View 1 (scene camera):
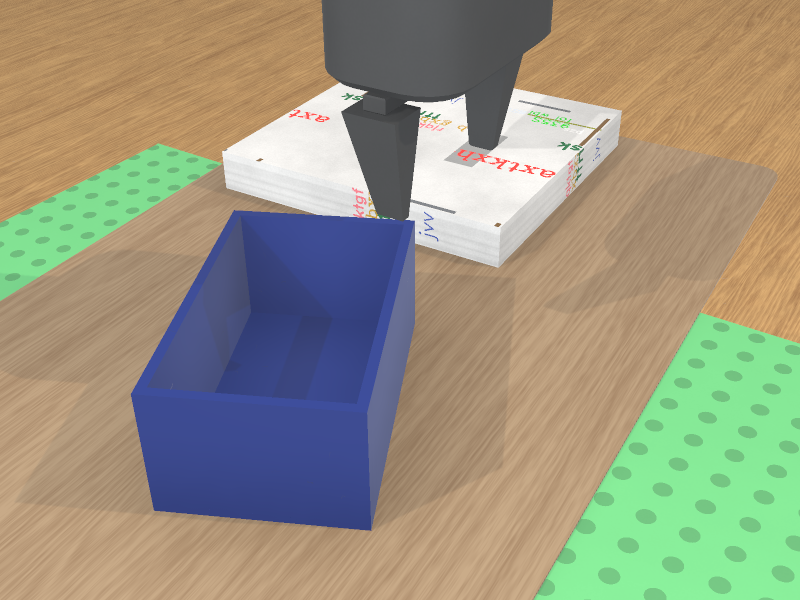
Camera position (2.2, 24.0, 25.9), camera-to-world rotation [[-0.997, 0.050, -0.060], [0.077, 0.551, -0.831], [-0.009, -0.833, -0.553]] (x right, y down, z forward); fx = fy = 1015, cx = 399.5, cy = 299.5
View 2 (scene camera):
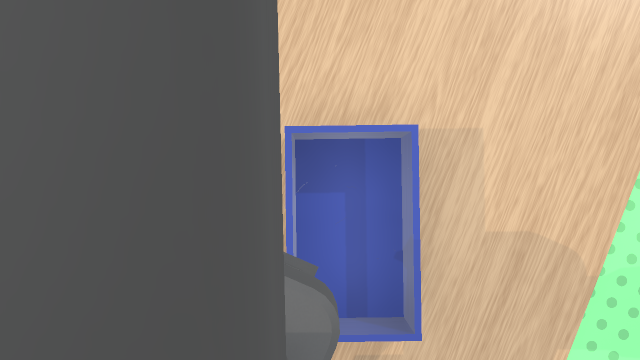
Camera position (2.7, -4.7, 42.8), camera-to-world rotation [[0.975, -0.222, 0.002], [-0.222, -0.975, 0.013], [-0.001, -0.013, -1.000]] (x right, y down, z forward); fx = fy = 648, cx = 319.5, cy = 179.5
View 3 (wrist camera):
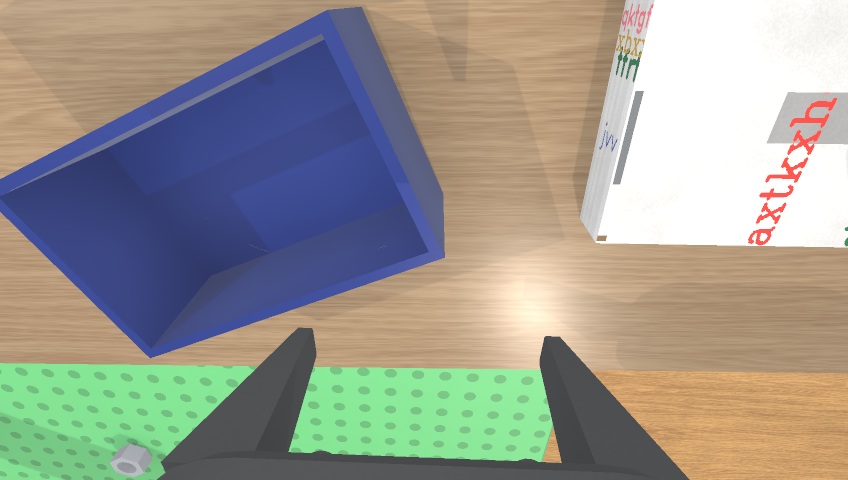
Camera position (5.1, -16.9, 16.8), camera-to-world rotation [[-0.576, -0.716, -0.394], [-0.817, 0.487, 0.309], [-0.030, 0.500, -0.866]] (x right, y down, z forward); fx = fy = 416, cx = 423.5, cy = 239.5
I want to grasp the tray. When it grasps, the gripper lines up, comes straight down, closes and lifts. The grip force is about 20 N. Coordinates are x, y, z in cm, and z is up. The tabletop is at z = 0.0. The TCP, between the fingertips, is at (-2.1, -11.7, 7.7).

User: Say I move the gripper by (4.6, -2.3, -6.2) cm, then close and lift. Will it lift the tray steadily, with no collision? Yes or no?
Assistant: Yes

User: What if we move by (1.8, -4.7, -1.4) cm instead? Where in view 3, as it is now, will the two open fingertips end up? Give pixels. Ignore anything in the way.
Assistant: (410, 192) and (657, 199)

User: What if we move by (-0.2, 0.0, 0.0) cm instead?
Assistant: (319, 345) and (545, 353)

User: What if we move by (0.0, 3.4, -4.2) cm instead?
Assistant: (279, 303) and (443, 308)
